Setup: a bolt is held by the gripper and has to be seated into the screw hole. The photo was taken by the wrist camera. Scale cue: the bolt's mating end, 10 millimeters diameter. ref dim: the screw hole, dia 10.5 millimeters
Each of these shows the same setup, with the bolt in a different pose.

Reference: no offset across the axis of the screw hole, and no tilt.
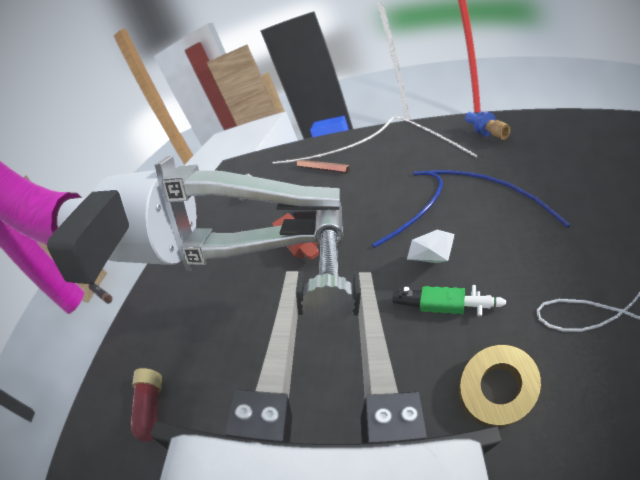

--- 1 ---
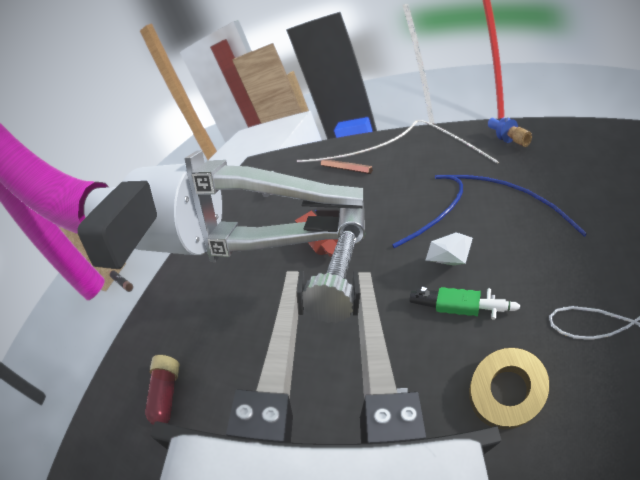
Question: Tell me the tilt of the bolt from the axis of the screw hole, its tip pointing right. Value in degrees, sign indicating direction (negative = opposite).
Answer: +7.6
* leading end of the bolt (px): (347, 237)
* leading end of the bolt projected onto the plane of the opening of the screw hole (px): (348, 230)
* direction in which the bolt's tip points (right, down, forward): [0.24, -0.53, 0.81]
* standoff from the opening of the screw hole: 8 mm

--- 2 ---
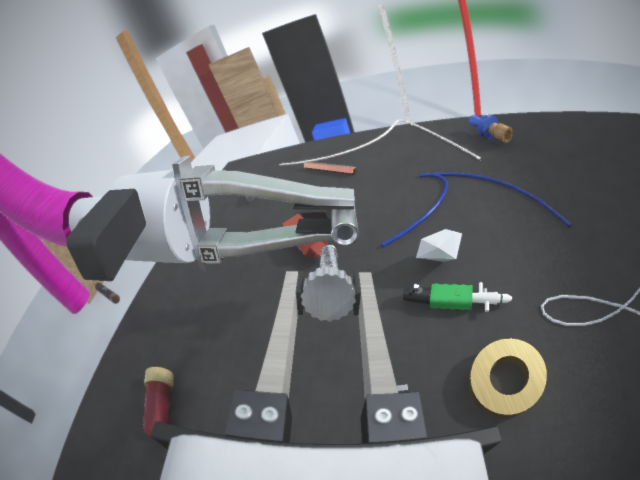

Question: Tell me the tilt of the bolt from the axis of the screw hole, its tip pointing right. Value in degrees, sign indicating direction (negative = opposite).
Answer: -0.7
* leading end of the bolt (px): (328, 252)
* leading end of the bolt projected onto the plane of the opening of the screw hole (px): (328, 244)
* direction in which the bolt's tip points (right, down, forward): [0.03, -0.32, 0.95]
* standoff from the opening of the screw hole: 8 mm

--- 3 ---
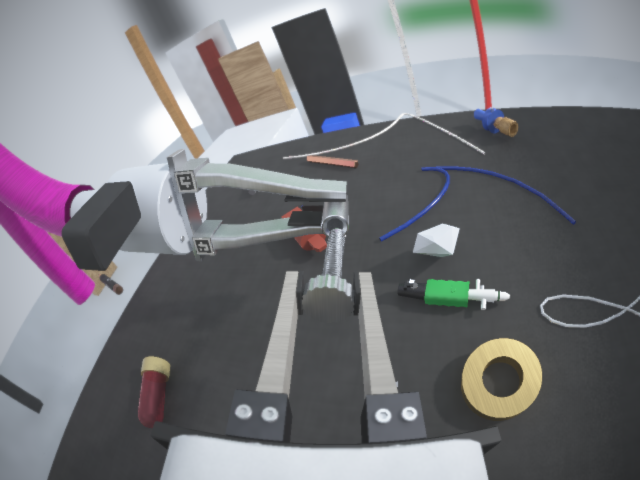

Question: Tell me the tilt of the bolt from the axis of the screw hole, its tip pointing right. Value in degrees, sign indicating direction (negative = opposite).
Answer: +3.1
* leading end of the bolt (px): (337, 235)
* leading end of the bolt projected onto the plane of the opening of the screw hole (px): (337, 228)
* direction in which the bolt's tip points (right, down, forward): [0.12, -0.57, 0.82]
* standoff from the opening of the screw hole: 7 mm

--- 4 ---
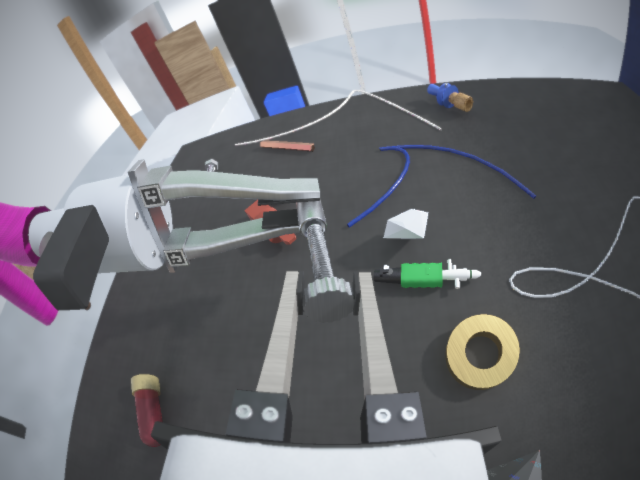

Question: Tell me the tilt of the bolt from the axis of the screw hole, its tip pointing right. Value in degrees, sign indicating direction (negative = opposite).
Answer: 0.0
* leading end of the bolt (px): (314, 230)
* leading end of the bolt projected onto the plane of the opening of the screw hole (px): (313, 223)
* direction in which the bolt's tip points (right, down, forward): [-0.13, -0.63, 0.77]
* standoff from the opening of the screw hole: 7 mm

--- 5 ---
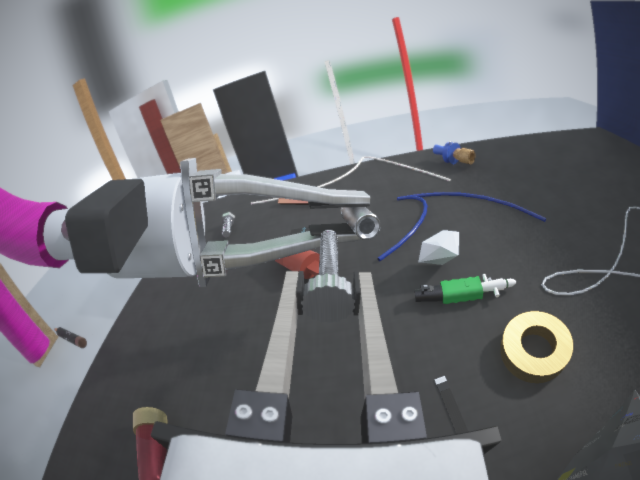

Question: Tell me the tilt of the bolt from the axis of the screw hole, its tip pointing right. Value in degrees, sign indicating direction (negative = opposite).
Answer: +10.7
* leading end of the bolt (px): (328, 236)
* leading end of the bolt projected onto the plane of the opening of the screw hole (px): (327, 233)
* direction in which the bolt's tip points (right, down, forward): [0.03, -0.55, 0.84]
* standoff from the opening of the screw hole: 5 mm
